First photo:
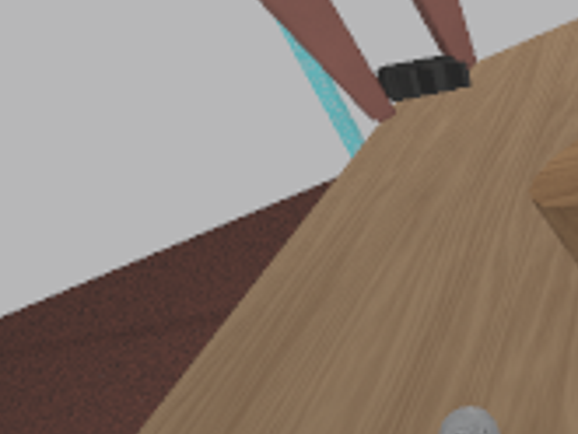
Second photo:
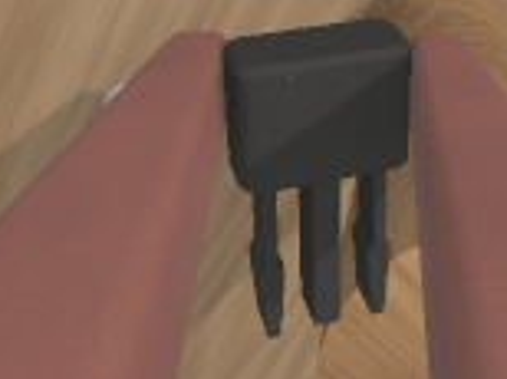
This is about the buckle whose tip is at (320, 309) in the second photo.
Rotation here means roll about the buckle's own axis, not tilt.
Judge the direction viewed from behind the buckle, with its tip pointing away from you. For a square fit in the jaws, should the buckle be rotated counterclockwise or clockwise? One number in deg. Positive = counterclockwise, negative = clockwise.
-18.6
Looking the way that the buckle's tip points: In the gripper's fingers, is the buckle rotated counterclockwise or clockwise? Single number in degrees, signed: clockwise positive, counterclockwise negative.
-18.6
